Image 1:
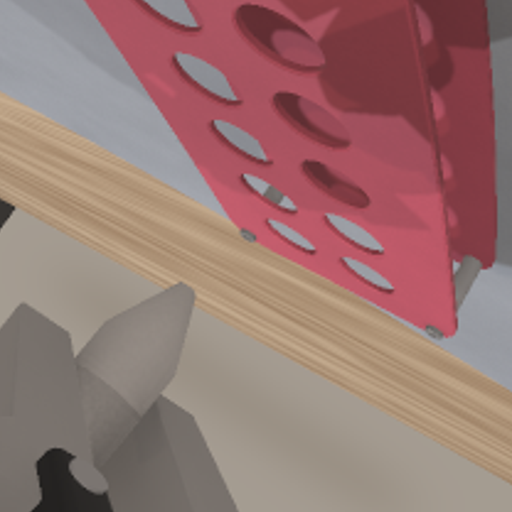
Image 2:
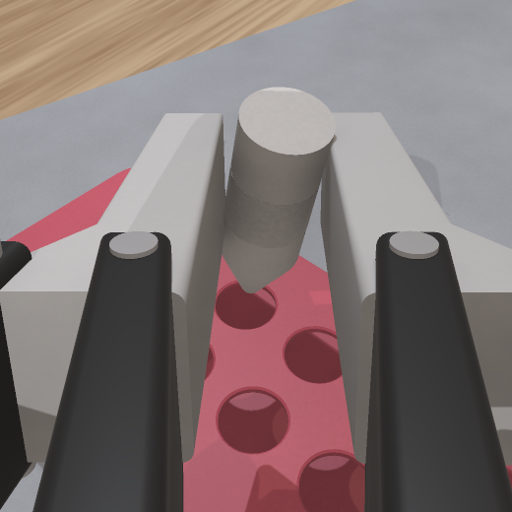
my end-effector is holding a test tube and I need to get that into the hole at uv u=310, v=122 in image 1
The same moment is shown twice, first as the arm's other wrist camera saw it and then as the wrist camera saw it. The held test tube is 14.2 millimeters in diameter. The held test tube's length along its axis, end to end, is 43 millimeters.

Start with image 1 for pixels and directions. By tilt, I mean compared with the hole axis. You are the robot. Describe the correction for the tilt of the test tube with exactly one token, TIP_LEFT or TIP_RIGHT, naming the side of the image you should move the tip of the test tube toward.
TIP_LEFT
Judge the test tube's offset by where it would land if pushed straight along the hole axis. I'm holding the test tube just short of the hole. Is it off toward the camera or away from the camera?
It's off away from the camera.
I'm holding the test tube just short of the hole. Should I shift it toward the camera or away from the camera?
I should shift it toward the camera.
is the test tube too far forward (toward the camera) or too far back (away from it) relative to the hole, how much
too far back, 7.4 mm
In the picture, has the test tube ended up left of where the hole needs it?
Yes
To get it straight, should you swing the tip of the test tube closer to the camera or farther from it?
closer
